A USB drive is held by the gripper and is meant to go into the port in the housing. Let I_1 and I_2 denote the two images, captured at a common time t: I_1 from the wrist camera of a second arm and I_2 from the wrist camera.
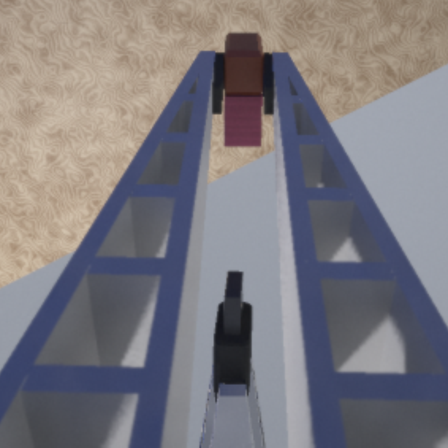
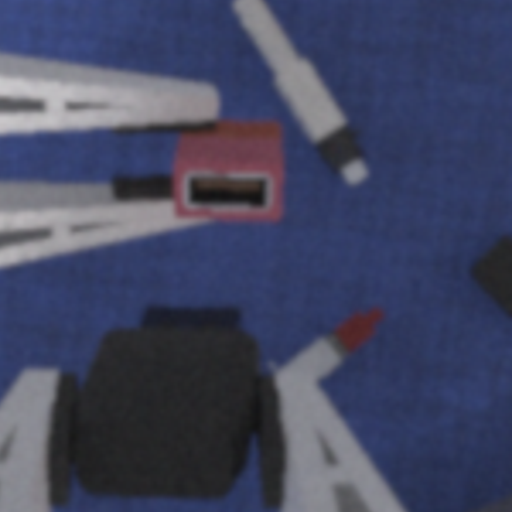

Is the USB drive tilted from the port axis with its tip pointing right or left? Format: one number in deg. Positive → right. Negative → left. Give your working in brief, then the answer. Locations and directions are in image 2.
Tip at (193, 322)
30 mm back along its center line: (158, 442)
If it were straight, that would be at (181, 443)
The difference has a component of 22.7 px left
At about 9.59 px/mm, that's 22.7 / 9.59 = 2.4 mm
Its rear end leans asin(2.4 / 30) = 5° that way, so its tip points right
Answer: 5

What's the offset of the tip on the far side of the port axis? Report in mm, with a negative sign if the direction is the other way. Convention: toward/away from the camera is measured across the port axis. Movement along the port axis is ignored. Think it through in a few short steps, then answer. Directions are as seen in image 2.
Image 2: tip at (193, 322), port at (227, 191)
Image 1: tip at (234, 283), port at (242, 131)
Let g be the gap along the axis, d the offset away from image 2's camera, and s the offset to the right in image 2
s ≈ -3.1 mm
In image 2 it looks 16.3 mm out along the axis: 0.33 g + 0.94 d + 0.02 s = 16.3
In image 1 it looks 41.1 mm out along the axis: 0.9 g + 0.03 d - 0.43 s = 41.1
Solving: g = 44.1 mm, d = 1.9 mm
Answer: 1.9

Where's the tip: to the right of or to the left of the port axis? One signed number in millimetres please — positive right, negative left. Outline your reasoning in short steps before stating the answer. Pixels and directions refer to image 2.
Tip at (193, 322), port at (227, 191)
Gap along the axis ≈ 44.1 mm
Pushed straight in, it lands at (206, 201)
Its miss has a component of 20.1 px left
Scale that way ≈ 6.52 px/mm
Offset = 20.1 / 6.52 = 3.1 mm
Answer: -3.1

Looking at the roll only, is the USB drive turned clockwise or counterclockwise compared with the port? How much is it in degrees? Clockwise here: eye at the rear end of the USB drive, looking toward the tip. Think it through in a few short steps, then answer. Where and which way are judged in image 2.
Across its tip, its midline runs from (146, 321) to (242, 322)
Matched to the port, that would run from (146, 319) to (242, 325)
So it's rolled about 4° counterclockwise
Answer: Counterclockwise, 4°
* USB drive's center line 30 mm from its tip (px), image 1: (233, 374)
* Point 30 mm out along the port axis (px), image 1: (241, 232)
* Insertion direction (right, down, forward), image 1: [0.01, -0.94, -0.34]
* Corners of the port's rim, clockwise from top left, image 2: (187, 175), (268, 177), (267, 207), (187, 205)
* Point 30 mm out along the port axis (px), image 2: (222, 266)
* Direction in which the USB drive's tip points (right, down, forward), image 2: [0.13, -0.46, 0.88]
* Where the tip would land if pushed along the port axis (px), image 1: (235, 137)

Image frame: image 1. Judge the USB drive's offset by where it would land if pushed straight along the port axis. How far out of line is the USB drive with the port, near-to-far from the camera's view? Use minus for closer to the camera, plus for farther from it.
-3.2 mm

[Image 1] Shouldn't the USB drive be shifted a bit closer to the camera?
No
